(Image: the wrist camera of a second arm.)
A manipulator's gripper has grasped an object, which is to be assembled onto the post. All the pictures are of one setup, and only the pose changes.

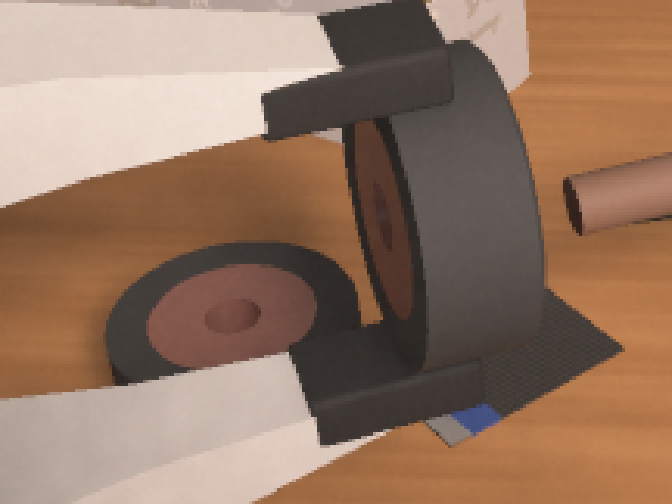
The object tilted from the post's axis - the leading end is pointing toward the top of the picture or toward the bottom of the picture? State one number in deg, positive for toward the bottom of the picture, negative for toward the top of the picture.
2

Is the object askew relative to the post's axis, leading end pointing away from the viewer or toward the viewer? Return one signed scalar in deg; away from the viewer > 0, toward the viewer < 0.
3
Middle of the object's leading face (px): (497, 192)
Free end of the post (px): (572, 206)
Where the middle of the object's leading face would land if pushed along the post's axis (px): (567, 176)
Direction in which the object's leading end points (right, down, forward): [0.90, -0.19, 0.39]

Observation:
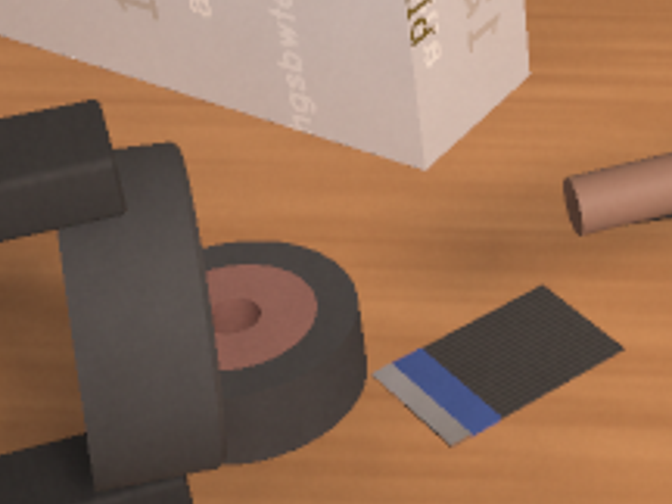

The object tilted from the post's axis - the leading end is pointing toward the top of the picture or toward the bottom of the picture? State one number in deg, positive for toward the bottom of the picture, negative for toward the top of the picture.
5

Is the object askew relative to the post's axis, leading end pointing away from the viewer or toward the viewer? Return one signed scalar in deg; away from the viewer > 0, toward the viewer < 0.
1
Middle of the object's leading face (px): (201, 303)
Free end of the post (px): (572, 206)
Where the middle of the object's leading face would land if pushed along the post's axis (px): (577, 212)
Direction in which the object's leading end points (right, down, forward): [0.93, -0.14, 0.35]

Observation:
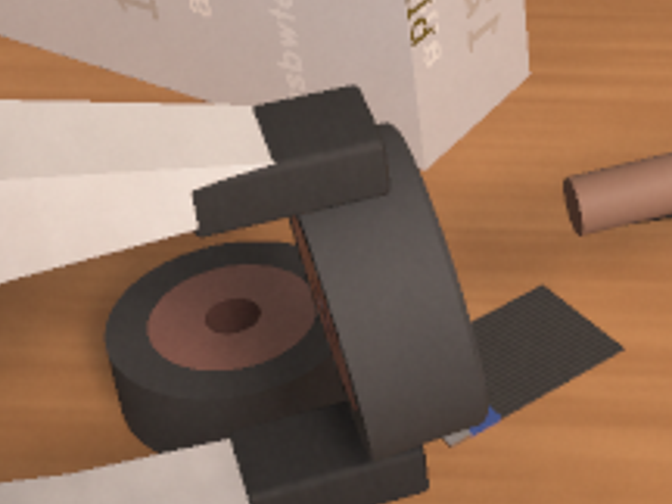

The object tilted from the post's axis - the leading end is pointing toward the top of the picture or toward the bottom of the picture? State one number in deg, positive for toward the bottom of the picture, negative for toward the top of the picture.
-4

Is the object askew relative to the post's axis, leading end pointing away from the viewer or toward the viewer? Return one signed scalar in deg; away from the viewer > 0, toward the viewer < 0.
-3
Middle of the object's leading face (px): (438, 271)
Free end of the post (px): (572, 206)
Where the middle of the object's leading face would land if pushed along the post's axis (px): (582, 235)
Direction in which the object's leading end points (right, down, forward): [0.91, -0.29, 0.29]

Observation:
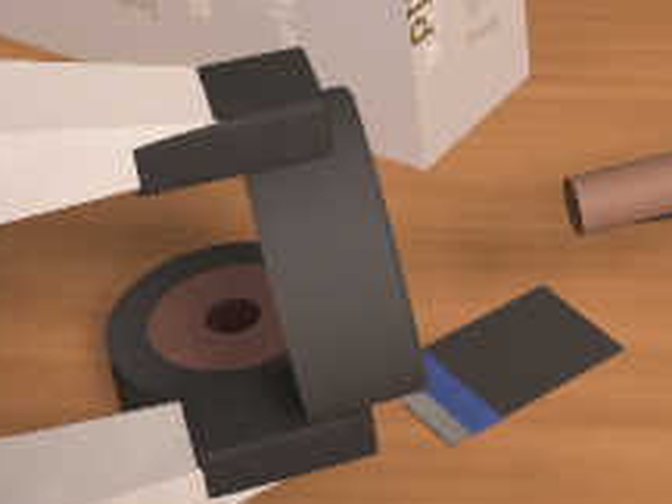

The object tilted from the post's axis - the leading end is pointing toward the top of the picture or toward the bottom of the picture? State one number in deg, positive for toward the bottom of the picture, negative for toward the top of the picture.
-1

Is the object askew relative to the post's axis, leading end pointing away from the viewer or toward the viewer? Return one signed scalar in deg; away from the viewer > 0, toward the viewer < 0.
-5
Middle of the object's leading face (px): (387, 236)
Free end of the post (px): (572, 206)
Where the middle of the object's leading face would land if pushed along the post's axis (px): (568, 194)
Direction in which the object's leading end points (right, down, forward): [0.94, -0.24, 0.25]

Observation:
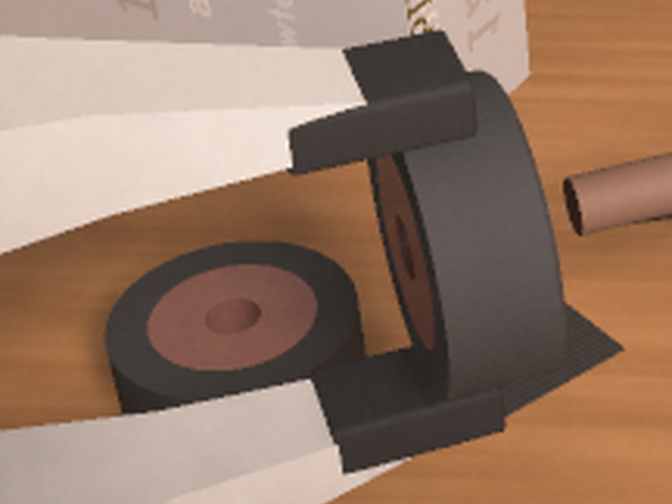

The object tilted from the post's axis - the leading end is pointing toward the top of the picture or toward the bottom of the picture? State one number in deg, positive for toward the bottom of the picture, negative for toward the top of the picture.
0

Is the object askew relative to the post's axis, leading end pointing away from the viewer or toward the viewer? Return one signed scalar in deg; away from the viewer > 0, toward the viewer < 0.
0
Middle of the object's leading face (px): (518, 219)
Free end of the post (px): (572, 206)
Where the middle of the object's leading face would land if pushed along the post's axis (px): (572, 206)
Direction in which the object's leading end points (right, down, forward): [0.91, -0.22, 0.34]
